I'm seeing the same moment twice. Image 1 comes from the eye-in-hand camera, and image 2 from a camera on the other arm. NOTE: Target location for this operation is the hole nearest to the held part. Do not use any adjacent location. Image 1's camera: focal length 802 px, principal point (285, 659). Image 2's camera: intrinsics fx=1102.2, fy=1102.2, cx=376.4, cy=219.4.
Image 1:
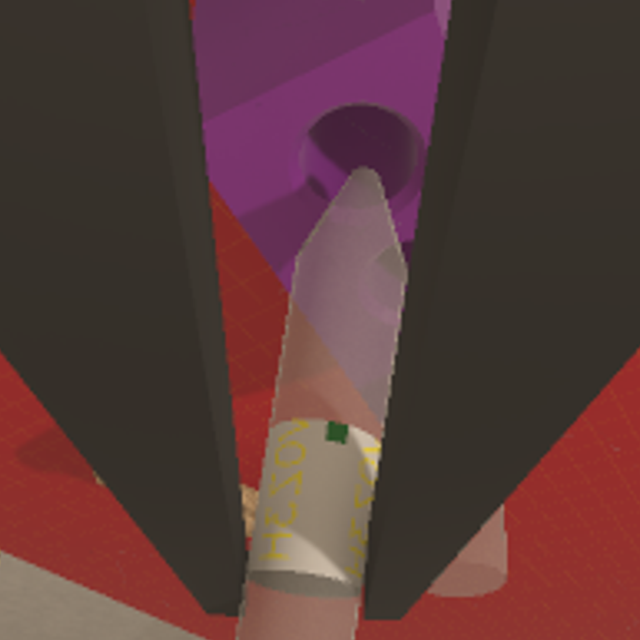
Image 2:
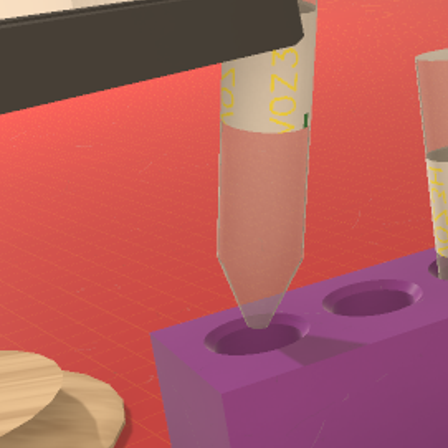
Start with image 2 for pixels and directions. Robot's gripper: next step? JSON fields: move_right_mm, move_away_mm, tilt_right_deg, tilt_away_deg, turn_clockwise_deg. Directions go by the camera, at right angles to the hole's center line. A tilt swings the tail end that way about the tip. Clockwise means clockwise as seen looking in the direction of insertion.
{"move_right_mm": -0.4, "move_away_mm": -1.4, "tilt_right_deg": -10, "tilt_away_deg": 7, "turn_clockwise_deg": 0}
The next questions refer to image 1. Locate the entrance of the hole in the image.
(357, 168)
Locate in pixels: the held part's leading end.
(365, 177)
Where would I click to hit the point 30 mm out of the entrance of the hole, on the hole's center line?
(351, 308)
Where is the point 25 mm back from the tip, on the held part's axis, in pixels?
(345, 310)
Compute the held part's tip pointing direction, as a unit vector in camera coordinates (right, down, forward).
[0.15, -0.98, 0.11]
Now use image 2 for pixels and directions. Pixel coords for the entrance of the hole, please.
(257, 333)
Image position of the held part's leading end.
(257, 324)
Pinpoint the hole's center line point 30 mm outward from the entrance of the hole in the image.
(236, 208)
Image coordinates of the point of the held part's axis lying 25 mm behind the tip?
(261, 224)
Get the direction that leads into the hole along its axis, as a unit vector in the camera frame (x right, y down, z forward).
[0.12, 0.95, 0.28]
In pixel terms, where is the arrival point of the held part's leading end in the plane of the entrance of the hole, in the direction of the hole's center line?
(258, 330)
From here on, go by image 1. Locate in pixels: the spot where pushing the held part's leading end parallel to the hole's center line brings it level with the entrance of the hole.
(365, 170)
